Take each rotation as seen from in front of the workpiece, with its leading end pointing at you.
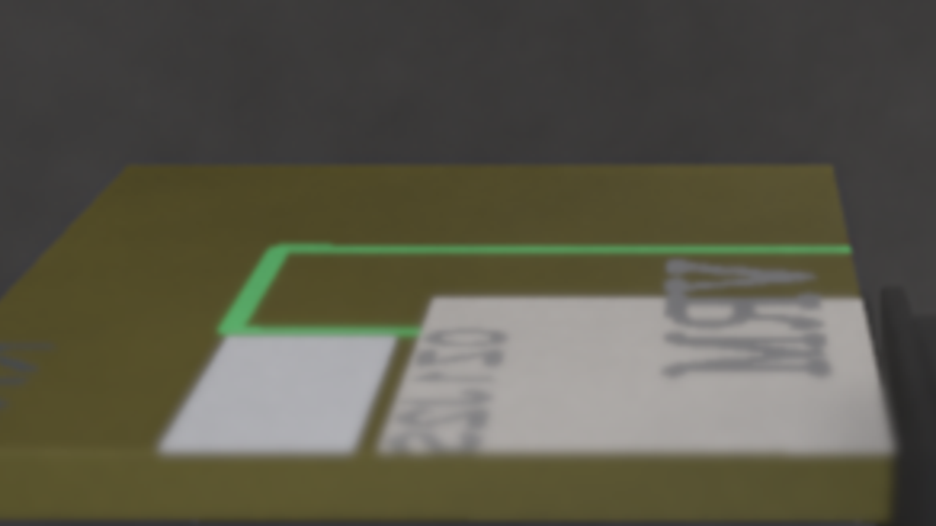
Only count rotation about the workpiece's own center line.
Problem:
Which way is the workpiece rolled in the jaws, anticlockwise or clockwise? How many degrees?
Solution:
0°
